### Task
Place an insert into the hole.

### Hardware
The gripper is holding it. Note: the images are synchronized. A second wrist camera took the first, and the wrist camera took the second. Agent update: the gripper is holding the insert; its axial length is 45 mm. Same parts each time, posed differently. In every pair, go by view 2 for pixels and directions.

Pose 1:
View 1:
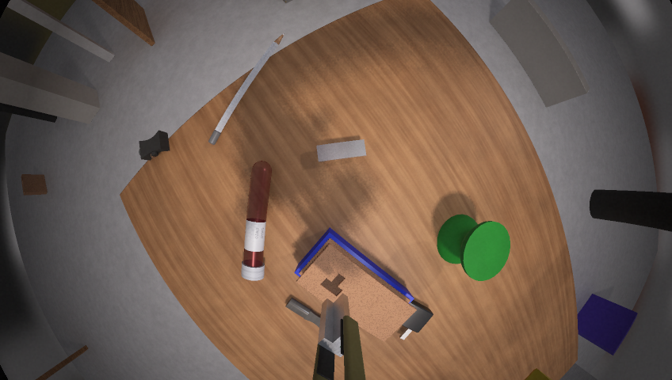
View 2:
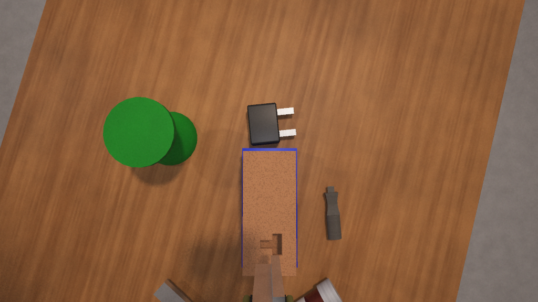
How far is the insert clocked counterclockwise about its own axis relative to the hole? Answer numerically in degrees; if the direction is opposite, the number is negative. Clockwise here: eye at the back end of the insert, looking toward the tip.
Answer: 0

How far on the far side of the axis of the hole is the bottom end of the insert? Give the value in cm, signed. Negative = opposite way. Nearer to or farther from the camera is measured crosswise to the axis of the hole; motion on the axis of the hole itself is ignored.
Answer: 0.04

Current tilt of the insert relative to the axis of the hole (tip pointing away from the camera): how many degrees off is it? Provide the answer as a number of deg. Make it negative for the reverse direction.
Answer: 0
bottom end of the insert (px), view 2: (267, 267)
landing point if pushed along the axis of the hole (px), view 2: (268, 245)
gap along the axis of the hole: 3.82 cm

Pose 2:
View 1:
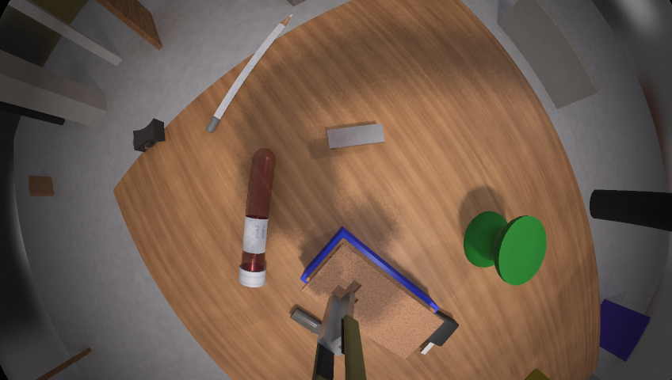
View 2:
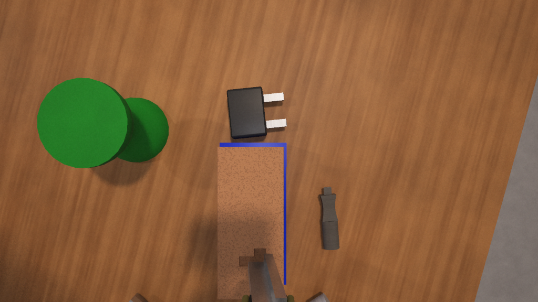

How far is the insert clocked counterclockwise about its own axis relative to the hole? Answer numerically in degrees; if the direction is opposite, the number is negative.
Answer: -5

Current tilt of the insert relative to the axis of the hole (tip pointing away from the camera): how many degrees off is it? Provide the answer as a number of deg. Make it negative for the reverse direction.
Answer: 1
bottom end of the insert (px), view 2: (259, 265)
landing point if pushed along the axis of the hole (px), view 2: (260, 262)
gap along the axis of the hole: 0.40 cm

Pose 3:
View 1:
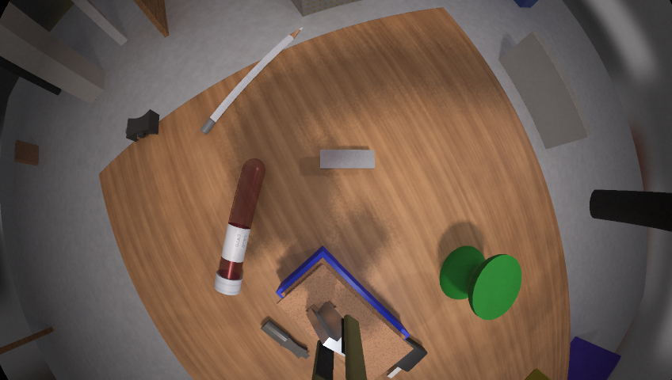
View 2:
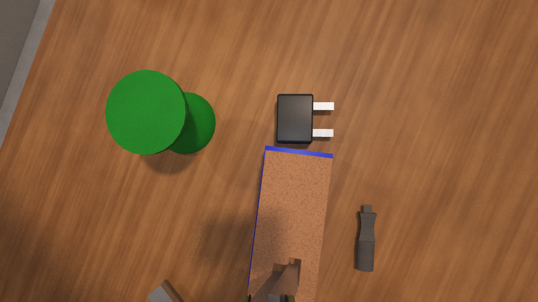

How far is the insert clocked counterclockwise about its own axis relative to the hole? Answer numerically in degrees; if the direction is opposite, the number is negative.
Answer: 7

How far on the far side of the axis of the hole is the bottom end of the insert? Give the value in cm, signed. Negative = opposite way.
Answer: 0.18

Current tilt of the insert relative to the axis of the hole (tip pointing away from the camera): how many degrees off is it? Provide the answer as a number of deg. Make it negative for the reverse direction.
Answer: 8
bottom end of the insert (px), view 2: (286, 275)
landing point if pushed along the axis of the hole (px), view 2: (286, 273)
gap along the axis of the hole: 0.27 cm

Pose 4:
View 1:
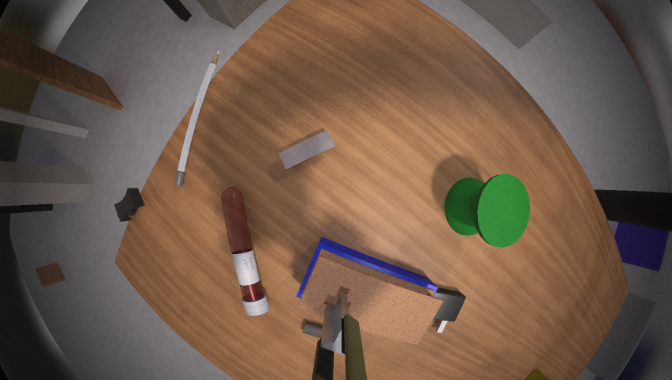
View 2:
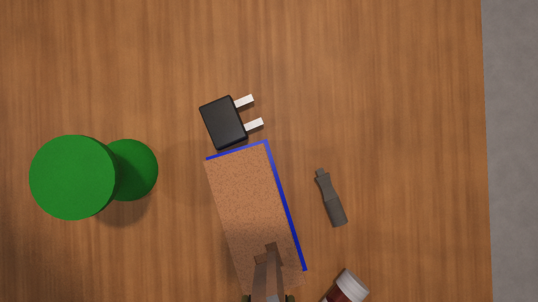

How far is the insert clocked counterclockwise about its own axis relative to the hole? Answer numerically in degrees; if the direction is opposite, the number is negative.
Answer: 0

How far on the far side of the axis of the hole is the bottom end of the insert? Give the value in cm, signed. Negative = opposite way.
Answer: 0.05

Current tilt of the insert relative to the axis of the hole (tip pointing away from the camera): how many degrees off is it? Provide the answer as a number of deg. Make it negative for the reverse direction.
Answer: 0
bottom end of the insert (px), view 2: (267, 265)
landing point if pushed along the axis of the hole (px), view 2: (267, 258)
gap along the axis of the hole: 0.95 cm

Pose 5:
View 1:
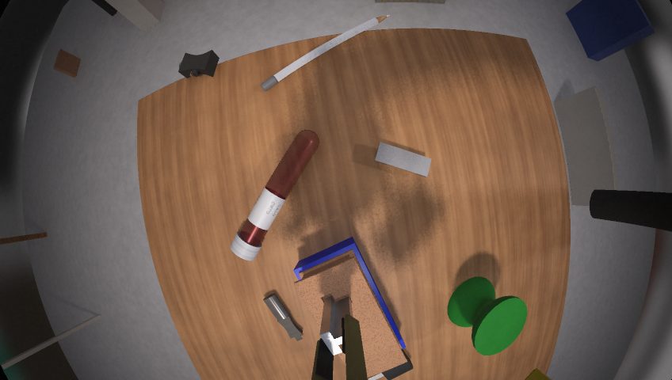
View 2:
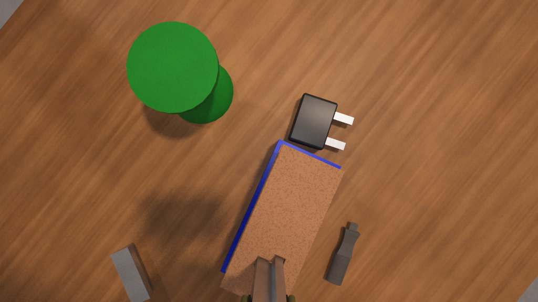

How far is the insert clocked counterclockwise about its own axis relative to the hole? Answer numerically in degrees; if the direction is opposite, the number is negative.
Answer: 0

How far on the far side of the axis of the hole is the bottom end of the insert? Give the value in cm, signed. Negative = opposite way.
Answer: -0.06

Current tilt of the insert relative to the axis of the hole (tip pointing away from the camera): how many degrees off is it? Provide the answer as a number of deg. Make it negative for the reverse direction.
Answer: 0
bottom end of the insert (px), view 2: (267, 265)
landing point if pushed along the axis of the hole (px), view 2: (267, 265)
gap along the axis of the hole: 0.02 cm
